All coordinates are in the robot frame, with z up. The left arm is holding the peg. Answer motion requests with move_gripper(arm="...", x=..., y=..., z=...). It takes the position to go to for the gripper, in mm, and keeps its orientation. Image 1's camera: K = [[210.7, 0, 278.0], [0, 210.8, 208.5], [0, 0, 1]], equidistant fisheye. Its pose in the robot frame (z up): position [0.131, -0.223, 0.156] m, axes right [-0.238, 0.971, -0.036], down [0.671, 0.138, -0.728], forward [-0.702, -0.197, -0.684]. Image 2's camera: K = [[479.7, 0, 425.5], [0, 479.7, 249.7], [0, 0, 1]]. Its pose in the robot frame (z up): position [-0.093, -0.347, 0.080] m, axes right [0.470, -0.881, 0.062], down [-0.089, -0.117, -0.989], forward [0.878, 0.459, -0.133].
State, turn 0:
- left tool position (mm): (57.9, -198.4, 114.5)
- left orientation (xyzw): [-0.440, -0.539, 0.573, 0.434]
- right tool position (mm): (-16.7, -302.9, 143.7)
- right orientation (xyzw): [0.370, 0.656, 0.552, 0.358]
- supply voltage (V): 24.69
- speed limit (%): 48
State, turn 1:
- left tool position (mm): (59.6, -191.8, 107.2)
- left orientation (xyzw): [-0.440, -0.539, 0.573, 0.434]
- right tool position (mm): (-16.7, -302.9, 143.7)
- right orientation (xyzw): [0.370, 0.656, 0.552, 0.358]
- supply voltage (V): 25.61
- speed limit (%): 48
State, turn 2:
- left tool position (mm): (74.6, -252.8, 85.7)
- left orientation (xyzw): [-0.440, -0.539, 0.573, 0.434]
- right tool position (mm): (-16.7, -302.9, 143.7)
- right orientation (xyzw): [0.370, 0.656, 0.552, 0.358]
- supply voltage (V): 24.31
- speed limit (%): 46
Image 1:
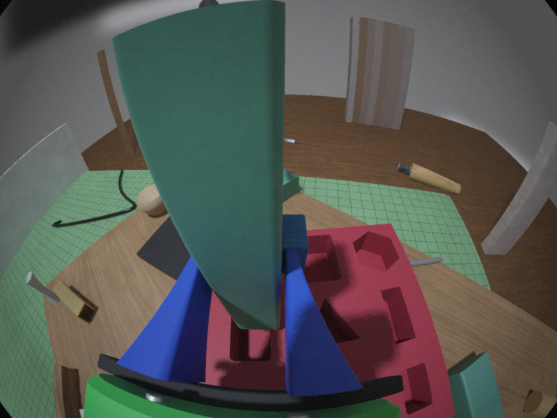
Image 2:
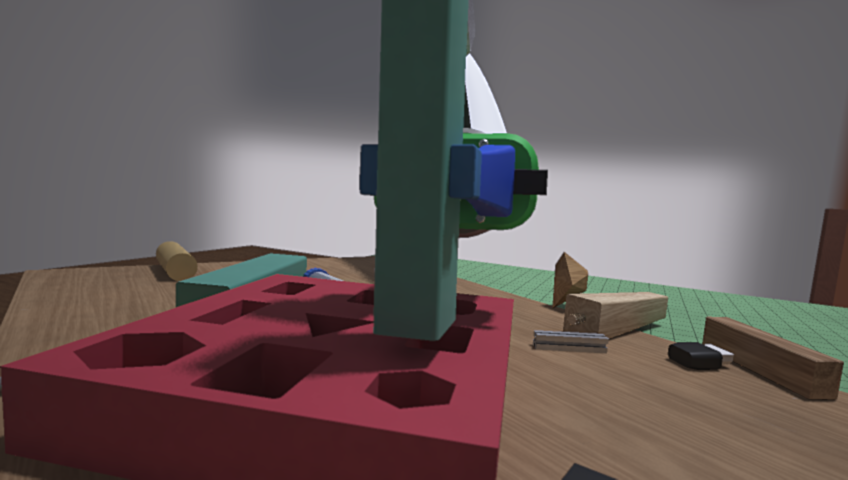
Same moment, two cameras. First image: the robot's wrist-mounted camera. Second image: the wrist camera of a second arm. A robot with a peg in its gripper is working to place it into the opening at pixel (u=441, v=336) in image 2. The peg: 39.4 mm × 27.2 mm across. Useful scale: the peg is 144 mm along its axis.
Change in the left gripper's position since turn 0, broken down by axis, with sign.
(16.7, -54.4, -28.8)
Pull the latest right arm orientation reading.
[0.370, 0.656, 0.552, 0.358]
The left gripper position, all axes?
(74.6, -252.8, 85.7)
